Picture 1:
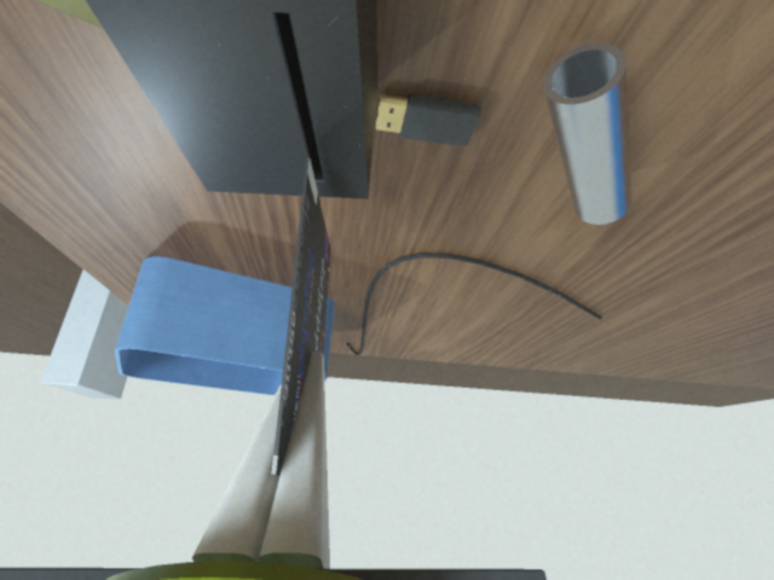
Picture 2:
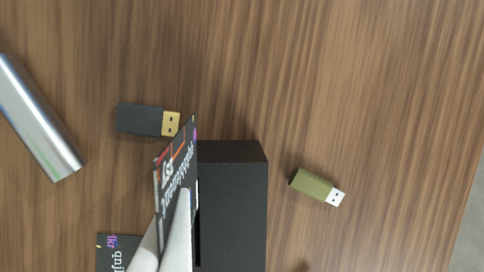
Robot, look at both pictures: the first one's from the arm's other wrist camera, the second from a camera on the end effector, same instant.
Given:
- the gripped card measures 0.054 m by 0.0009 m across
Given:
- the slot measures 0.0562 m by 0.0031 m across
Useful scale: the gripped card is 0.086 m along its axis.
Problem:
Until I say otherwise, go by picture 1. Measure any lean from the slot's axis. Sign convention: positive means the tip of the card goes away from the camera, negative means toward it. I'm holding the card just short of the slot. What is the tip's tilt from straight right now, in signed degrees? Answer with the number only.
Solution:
2
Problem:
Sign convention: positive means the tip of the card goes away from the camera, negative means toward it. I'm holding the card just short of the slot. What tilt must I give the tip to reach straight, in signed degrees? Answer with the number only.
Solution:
-2
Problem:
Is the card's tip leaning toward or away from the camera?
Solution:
It's leaning away from the camera.
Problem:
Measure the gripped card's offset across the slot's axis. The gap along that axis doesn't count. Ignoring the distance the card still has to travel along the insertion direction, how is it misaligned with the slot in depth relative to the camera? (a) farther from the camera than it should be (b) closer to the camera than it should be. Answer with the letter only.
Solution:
a
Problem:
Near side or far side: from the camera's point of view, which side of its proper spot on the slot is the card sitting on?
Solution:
Far side
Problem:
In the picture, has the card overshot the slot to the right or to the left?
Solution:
It has overshot to the right.
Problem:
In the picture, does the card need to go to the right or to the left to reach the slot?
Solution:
It needs to go to the left.
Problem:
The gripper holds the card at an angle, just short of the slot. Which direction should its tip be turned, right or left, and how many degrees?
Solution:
Right, 2 degrees
